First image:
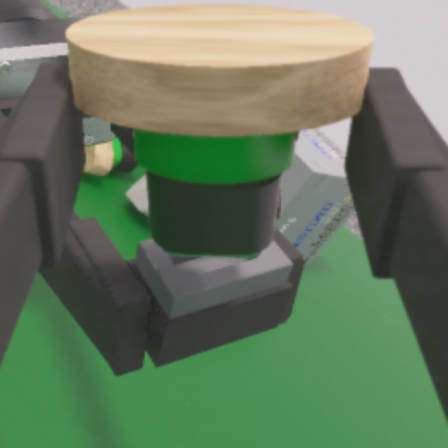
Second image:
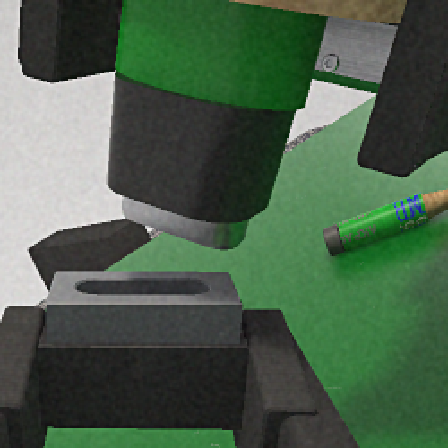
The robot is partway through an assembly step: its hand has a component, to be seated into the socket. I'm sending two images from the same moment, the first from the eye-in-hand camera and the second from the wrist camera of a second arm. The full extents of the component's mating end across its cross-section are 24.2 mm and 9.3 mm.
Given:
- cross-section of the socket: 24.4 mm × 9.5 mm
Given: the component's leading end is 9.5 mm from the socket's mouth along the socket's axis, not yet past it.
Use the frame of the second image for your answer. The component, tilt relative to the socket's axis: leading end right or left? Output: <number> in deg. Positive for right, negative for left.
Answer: -7
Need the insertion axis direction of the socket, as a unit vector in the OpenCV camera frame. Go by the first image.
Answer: [-0.15, 0.78, 0.61]
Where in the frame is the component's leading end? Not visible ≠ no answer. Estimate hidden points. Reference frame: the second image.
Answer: x=180, y=227
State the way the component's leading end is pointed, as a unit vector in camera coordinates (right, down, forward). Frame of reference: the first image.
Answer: [0.02, 0.83, 0.56]
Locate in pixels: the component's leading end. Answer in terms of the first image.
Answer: x=211, y=244
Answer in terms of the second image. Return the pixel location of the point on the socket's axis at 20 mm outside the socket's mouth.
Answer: x=145, y=172
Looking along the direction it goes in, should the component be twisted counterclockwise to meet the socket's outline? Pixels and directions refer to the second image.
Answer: Yes.
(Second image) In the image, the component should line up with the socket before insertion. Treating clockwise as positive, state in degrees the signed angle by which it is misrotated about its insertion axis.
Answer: +31°
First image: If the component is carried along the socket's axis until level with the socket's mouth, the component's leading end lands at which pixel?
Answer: x=203, y=272
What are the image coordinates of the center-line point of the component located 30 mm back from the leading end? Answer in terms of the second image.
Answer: x=213, y=47
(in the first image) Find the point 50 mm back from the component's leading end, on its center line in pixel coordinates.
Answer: x=217, y=43
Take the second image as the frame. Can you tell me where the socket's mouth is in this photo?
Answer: x=142, y=285
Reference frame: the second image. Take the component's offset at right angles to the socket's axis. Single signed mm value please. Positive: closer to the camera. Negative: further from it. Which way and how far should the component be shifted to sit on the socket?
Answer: 5
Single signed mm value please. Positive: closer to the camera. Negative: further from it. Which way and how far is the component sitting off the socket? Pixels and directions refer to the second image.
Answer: -5
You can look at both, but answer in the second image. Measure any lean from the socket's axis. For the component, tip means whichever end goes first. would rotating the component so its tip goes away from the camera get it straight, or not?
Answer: no
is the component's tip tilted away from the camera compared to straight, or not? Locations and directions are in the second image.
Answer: yes
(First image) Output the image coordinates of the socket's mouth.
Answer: x=216, y=252
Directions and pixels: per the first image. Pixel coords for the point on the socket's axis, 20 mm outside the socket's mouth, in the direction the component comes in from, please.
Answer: x=234, y=190
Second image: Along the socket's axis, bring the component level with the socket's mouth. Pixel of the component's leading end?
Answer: x=178, y=278
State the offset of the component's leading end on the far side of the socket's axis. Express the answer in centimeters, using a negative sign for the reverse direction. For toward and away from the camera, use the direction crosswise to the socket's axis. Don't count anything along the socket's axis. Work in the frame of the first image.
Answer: -0.8
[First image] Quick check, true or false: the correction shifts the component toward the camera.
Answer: False
